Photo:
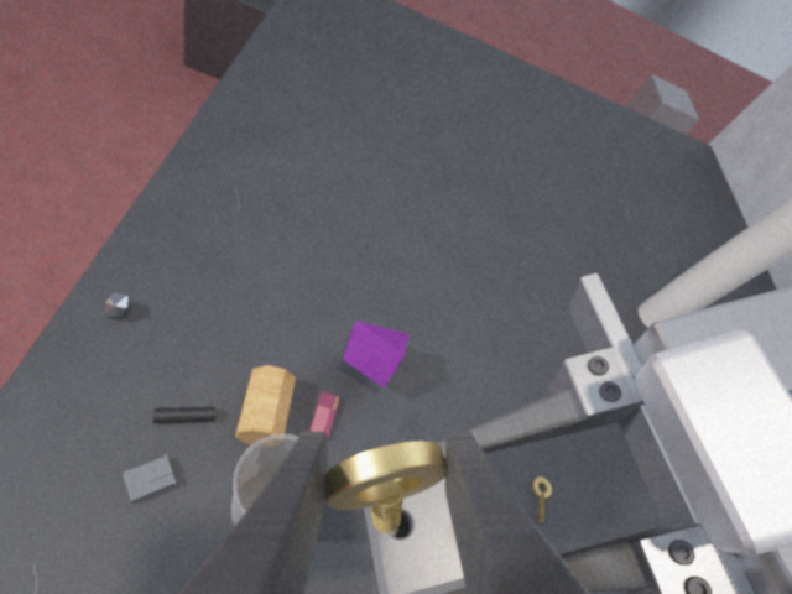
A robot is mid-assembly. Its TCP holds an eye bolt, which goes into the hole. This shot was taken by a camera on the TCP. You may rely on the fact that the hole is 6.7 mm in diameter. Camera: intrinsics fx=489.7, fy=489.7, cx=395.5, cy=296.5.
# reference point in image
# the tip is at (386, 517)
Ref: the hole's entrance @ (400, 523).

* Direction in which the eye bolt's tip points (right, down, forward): [-0.02, 0.57, 0.82]
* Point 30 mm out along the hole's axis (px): (407, 512)
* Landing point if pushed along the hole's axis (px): (384, 526)
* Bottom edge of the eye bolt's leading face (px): (386, 533)
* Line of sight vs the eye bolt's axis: 10°

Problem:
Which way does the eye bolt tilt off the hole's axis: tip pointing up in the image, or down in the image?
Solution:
Down

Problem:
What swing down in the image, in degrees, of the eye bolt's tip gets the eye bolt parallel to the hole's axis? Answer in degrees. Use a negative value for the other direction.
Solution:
-6
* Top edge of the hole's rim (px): (400, 509)
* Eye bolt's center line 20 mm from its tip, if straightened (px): (388, 507)
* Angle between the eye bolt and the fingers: 42°
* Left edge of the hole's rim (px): (386, 523)
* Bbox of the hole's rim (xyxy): [386, 509, 413, 538]
